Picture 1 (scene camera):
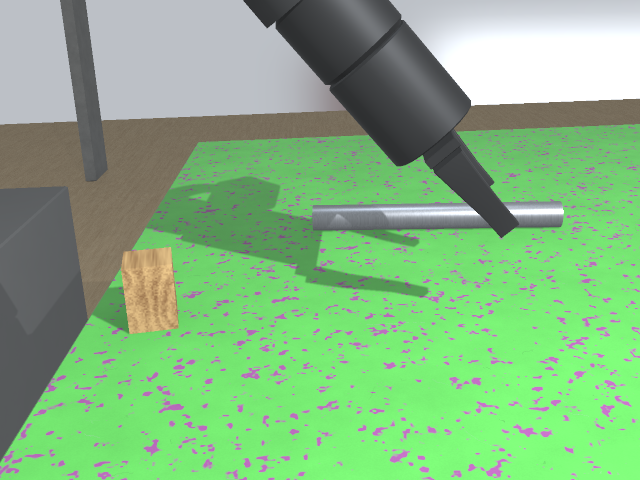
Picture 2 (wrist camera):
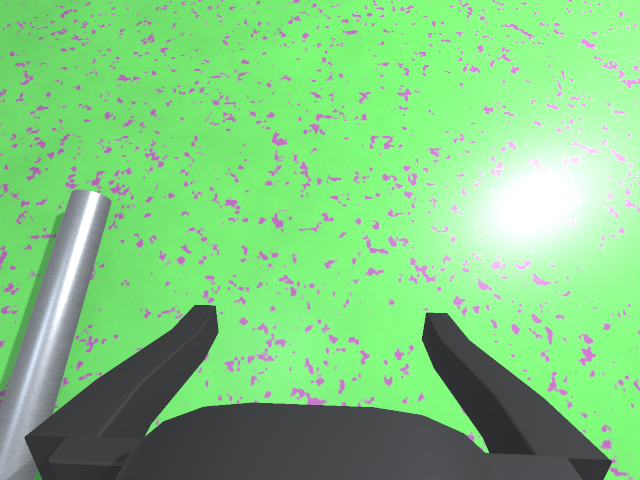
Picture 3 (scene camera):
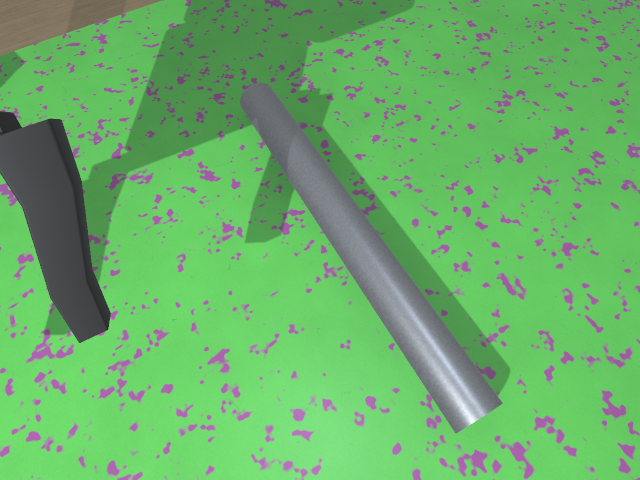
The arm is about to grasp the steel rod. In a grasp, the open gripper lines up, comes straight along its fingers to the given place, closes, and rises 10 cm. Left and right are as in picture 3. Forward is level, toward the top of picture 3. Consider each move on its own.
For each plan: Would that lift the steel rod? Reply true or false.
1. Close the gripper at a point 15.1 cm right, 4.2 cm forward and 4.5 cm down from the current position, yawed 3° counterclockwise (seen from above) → false
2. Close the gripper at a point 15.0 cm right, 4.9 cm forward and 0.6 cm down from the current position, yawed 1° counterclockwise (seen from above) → false
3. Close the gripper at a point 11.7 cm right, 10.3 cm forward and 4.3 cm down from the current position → false
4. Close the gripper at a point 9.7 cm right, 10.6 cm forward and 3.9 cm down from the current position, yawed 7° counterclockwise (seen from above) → false
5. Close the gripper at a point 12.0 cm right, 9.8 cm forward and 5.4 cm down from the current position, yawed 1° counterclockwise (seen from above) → true
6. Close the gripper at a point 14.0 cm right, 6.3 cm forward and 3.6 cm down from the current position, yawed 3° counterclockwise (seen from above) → false
